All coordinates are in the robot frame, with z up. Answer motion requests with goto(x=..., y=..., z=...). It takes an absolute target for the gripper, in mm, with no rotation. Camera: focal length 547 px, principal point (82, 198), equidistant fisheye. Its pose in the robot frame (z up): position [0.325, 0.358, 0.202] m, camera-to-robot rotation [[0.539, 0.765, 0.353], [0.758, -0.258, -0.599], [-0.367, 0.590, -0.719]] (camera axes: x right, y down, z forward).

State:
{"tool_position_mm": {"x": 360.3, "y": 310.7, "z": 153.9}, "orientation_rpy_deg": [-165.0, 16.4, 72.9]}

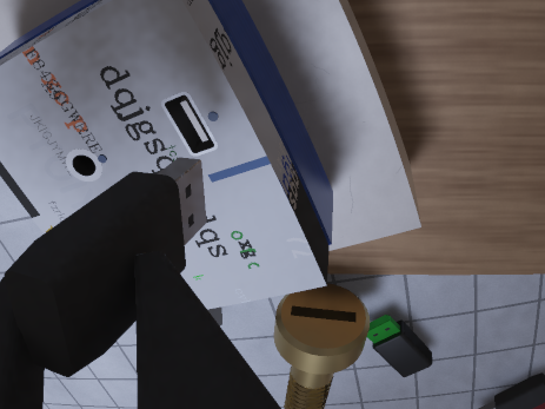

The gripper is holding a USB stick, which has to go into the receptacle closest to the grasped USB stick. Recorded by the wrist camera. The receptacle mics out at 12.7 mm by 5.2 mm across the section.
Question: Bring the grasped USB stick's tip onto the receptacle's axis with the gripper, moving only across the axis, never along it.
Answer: goto(x=356.5, y=307.4, z=153.9)
